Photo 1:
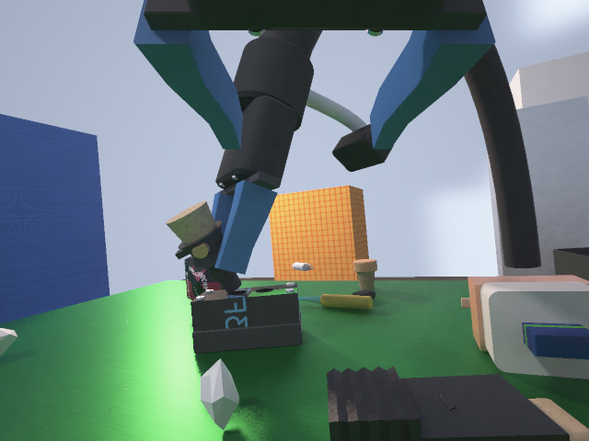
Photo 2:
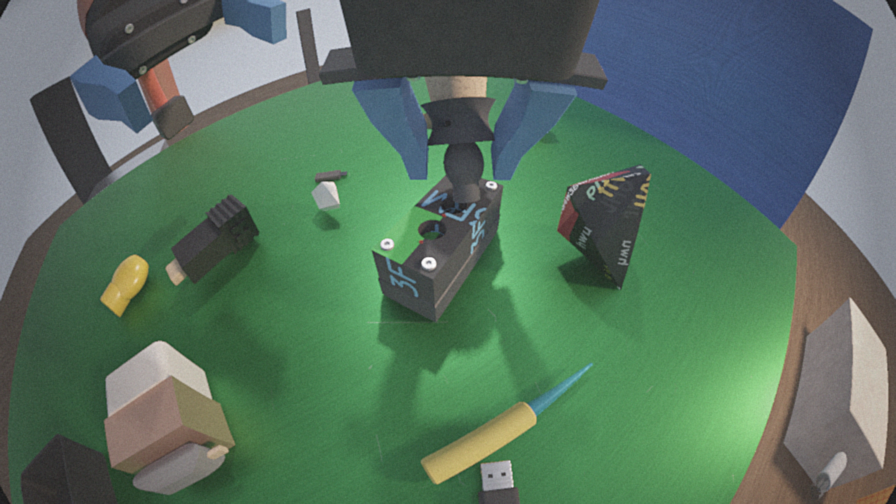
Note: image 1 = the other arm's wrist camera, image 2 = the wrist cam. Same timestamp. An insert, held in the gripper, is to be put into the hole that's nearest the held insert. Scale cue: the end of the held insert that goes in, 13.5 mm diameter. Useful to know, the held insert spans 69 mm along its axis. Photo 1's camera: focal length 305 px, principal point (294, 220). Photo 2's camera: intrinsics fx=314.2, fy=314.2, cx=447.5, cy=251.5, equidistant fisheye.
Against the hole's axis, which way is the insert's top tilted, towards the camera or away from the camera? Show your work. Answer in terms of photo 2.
If it were straight, the insert would be seen about 51° from end-on
It's seen about 79° from end-on
Its top leans 79 - 51 = 28° away from the camera, so its tip points towards the camera
Answer: away
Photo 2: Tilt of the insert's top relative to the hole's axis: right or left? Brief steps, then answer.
Tip at (466, 200)
50 mm back along its center line: (458, 102)
If it were straight, that would be at (471, 109)
The difference has a component of 12.7 px left
At about 2.2 px/mm, that's 12.7 / 2.2 = 5.8 mm
Its top leans asin(5.8 / 50) = 7° that way, so its tip points right
Answer: left
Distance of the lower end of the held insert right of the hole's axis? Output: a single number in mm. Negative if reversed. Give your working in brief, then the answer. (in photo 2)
Tip at (466, 200), hole at (453, 205)
Gap along the axis ≈ 3.2 mm
Pushed straight in, it lands at (466, 205)
Its miss has a component of 13.1 px right
Scale that way ≈ 1.92 px/mm
Offset = 13.1 / 1.92 = 6.8 mm
Answer: 6.8
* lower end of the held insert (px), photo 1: (234, 287)
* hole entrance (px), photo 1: (237, 292)
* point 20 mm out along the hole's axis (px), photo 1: (235, 266)
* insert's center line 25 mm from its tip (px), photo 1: (218, 261)
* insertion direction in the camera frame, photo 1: [0.09, 1.00, -0.01]
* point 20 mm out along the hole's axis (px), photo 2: (454, 173)
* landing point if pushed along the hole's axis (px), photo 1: (234, 291)
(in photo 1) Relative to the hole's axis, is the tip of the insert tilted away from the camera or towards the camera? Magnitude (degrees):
15° away
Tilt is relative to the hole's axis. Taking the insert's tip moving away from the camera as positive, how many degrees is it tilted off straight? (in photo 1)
15°
